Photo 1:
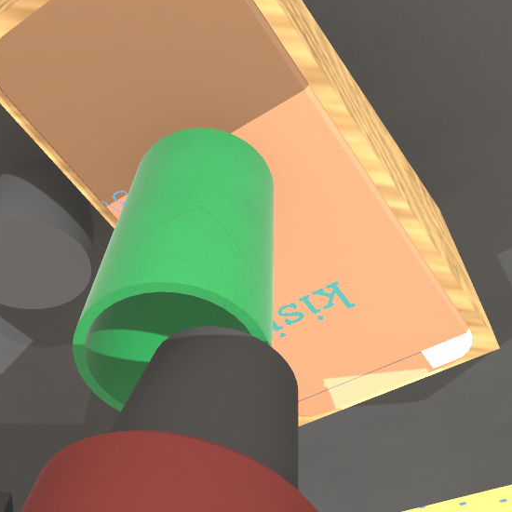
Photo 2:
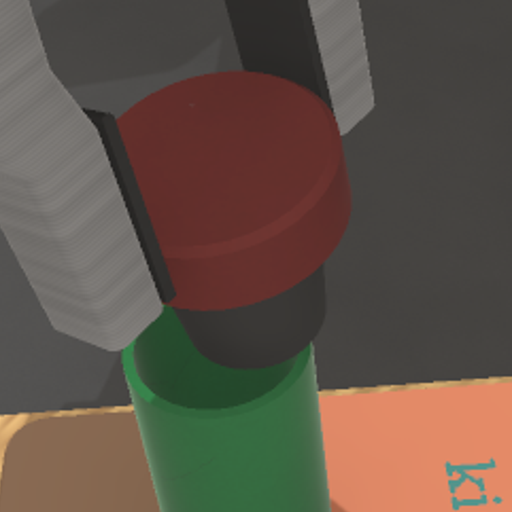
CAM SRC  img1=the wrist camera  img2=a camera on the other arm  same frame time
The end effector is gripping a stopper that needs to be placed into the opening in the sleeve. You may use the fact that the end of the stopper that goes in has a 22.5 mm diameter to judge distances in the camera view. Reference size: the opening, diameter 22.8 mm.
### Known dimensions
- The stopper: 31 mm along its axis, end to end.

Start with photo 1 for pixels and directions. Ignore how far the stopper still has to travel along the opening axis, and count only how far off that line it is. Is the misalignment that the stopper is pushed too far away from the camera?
Yes
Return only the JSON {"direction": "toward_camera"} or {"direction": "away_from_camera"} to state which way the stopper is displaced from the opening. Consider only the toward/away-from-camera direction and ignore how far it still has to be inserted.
{"direction": "away_from_camera"}
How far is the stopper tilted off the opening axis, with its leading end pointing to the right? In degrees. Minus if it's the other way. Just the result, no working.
8
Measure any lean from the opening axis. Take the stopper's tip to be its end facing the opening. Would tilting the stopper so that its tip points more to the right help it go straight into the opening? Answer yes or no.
no
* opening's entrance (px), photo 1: (171, 360)
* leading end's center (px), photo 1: (223, 383)
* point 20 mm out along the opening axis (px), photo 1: (143, 507)
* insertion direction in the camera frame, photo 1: [0.06, -0.50, 0.86]
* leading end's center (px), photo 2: (255, 312)
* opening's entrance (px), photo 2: (215, 345)
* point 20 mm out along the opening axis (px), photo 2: (195, 237)
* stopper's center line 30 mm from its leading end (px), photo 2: (209, 159)
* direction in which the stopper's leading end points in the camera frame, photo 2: [0.28, 0.65, 0.71]
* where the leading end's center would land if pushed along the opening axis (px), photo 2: (256, 319)
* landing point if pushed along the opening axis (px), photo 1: (224, 374)
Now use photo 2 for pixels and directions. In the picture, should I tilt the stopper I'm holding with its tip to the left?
Yes
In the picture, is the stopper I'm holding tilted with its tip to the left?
No
